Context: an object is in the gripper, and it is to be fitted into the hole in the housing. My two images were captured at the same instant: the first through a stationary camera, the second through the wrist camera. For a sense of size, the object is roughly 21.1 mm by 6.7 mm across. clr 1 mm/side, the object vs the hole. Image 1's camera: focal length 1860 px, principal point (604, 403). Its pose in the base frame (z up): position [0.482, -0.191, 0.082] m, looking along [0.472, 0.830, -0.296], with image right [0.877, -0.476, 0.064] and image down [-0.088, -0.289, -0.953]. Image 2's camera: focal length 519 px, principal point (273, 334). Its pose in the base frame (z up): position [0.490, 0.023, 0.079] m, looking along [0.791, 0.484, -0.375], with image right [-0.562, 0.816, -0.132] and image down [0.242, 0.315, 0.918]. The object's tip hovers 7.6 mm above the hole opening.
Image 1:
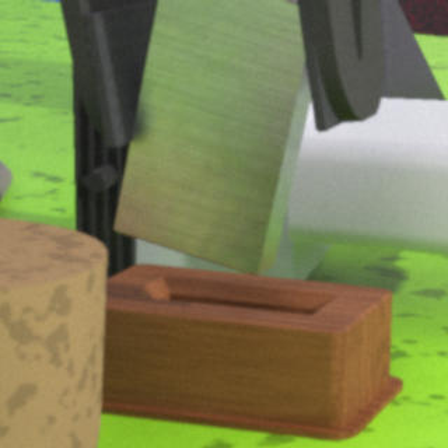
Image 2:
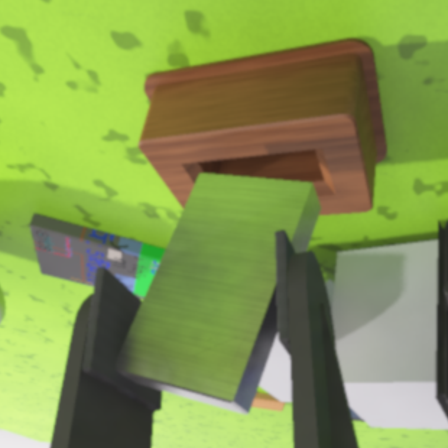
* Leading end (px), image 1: (194, 249)
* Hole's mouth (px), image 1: (234, 295)
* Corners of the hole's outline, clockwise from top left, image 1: (145, 293), (169, 280), (322, 296), (302, 310)
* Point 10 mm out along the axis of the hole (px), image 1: (235, 226)
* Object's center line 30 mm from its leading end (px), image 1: (238, 39)
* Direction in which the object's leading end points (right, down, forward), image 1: [-0.27, 0.91, 0.31]
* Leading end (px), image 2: (260, 188)
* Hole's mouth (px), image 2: (259, 179)
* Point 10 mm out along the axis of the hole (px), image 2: (251, 223)
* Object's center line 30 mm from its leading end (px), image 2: (197, 347)
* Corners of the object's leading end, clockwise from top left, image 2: (200, 171), (313, 181), (322, 206), (215, 195)
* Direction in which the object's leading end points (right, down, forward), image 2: [0.32, -0.90, 0.29]
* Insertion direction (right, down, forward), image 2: [0.13, -0.92, 0.37]
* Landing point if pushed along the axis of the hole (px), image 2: (266, 153)
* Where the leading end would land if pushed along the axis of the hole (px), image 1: (194, 303)
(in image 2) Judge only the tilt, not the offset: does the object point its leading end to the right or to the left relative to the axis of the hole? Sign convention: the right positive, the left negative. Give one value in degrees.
10
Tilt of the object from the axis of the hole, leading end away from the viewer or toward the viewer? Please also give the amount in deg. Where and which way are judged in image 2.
Toward, 6 degrees
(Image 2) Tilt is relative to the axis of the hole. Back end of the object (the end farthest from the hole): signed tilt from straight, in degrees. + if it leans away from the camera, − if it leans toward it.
6°
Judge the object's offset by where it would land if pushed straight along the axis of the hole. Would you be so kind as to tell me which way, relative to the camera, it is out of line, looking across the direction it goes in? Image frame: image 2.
Toward the camera
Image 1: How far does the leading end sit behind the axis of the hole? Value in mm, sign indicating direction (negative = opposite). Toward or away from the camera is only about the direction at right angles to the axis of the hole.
-4.8
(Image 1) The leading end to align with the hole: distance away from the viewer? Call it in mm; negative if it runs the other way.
4.8
